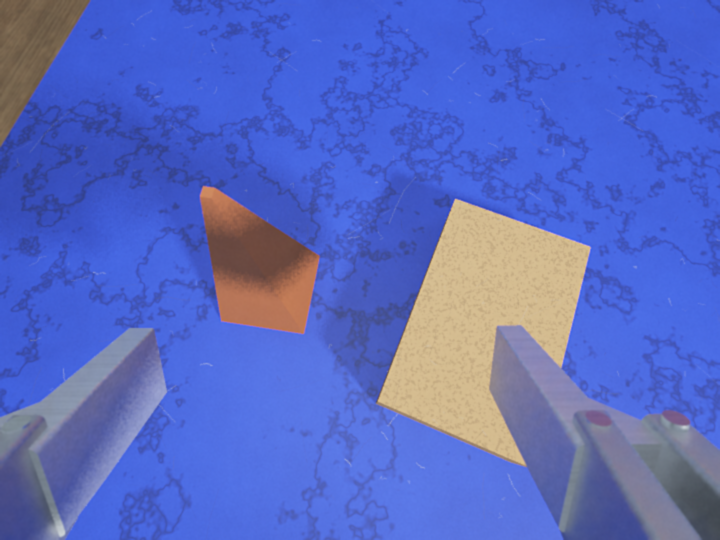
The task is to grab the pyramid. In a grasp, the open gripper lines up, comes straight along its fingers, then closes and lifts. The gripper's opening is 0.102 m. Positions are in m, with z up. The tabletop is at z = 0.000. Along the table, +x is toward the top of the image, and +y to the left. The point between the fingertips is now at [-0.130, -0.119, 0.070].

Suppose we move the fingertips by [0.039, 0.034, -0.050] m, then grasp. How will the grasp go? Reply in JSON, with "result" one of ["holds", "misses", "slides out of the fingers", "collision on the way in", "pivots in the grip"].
{"result": "holds"}

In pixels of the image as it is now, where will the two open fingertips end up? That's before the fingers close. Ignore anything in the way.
[150, 288] and [375, 287]
